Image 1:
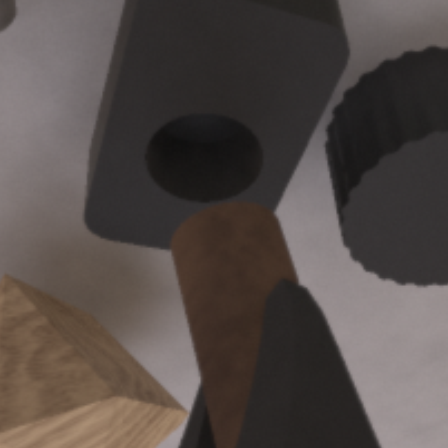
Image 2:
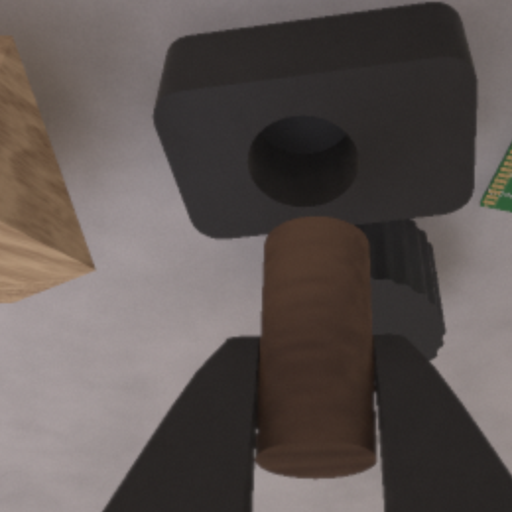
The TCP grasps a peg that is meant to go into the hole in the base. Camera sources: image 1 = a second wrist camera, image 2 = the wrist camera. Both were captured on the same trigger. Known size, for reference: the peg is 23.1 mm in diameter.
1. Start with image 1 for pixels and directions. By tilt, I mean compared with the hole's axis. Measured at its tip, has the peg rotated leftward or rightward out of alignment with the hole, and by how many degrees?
Leftward, 10°

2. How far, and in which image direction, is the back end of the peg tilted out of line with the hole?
10° to the right

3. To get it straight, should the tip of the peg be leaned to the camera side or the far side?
Lean it 6° to the far side.

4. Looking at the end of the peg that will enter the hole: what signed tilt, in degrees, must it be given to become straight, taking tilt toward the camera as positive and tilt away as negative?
-6°

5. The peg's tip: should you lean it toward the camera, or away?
away

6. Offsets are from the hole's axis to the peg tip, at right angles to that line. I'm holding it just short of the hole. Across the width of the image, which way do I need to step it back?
To the left.

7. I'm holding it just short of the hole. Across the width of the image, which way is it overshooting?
To the right.

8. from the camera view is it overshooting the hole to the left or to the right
to the right

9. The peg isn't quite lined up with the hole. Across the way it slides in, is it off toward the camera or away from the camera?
toward

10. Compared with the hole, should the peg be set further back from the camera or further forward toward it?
Further back

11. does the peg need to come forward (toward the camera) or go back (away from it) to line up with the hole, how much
back, 1 mm
